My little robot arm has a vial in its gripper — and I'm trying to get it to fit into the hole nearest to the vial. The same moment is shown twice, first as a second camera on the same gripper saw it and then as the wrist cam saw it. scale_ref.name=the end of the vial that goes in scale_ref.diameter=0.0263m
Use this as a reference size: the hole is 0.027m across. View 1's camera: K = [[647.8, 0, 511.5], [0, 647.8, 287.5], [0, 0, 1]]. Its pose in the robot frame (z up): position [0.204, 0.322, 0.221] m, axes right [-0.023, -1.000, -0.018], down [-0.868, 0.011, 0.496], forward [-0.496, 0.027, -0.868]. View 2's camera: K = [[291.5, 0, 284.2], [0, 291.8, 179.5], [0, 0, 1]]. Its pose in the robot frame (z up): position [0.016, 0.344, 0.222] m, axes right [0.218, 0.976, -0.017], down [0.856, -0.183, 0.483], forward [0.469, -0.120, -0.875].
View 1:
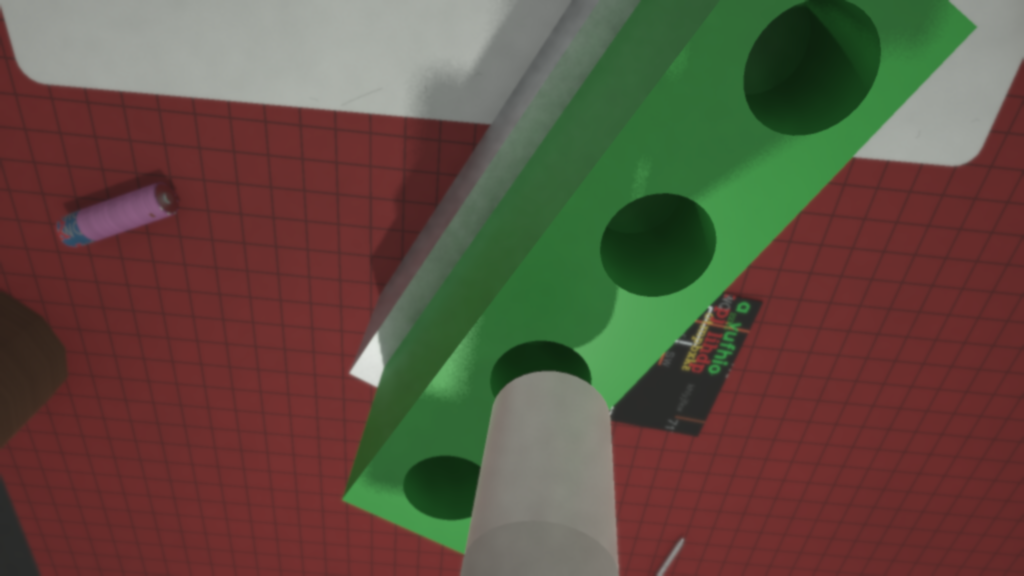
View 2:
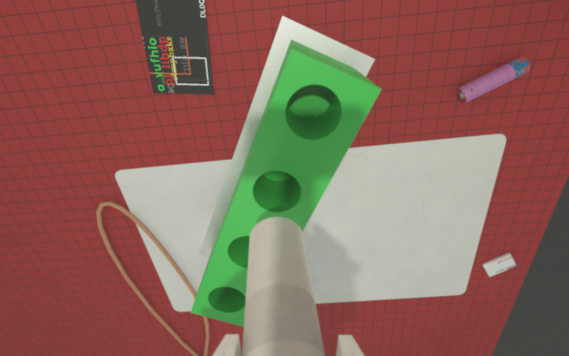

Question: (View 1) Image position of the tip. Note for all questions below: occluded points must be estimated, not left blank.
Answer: (550, 416)

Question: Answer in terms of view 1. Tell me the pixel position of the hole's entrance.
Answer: (540, 382)

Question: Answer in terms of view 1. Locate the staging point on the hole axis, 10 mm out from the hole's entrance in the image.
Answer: (541, 407)

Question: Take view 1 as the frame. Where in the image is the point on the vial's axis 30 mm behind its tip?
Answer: (543, 523)

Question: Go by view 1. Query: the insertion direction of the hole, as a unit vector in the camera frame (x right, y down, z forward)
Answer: [0.02, -0.50, 0.87]

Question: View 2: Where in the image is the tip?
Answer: (276, 237)

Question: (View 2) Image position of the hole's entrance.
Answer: (276, 192)

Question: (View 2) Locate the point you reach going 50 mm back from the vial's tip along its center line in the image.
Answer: (281, 331)

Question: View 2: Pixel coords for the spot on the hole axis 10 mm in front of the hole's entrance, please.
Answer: (276, 202)

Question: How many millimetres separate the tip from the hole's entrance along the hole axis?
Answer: 25.5 mm

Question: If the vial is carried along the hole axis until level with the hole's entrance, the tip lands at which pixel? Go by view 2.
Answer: (278, 208)

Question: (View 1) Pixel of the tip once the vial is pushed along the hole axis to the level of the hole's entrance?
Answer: (547, 350)

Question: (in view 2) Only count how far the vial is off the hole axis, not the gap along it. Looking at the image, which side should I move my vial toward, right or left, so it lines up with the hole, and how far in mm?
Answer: Left, 1.4 mm

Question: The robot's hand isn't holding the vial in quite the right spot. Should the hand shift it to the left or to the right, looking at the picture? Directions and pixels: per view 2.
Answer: It should shift it to the left.

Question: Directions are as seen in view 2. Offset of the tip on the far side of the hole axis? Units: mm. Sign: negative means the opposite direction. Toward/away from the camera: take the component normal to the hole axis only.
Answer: +10.4

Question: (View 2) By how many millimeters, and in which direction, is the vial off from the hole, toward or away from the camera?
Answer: 10.4 mm away from the camera
